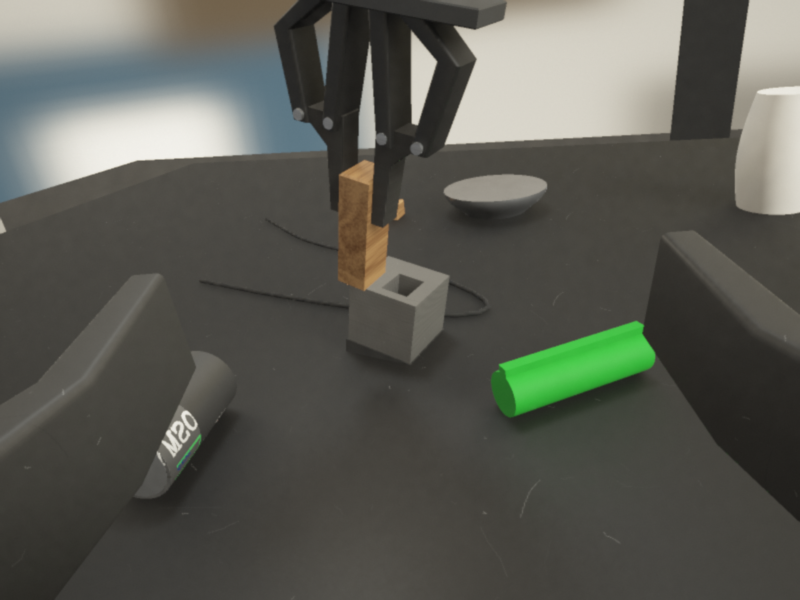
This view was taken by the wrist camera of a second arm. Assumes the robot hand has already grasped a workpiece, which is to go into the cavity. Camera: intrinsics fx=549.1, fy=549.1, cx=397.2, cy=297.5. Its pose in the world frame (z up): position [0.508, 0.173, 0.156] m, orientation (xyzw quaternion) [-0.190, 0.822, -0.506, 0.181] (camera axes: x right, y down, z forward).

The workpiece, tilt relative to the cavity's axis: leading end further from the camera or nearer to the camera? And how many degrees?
6 degrees further
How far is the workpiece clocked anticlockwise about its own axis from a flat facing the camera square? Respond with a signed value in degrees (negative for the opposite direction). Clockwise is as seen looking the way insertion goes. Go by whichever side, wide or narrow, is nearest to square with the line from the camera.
-32
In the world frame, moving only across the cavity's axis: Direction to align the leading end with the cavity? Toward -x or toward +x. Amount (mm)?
7.0 mm -x
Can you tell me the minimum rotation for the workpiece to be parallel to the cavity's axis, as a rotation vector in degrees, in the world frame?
[5, 3, 1]
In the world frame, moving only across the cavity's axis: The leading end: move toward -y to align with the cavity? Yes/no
yes
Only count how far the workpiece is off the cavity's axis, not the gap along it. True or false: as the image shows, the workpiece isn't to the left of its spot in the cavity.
False
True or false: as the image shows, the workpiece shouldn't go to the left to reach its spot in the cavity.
True
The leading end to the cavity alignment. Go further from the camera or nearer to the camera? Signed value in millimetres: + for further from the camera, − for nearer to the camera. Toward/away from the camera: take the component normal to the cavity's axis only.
22.9
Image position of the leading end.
(361, 277)
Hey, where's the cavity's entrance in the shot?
(403, 284)
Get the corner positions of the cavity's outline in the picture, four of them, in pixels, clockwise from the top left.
(381, 287), (399, 273), (424, 281), (406, 297)
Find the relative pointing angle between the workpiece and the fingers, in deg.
0
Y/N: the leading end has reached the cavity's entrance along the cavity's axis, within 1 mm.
no
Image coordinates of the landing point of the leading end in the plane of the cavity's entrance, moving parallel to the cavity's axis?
(360, 304)
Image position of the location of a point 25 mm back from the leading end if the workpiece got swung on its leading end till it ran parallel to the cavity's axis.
(363, 229)
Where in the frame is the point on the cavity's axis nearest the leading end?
(405, 259)
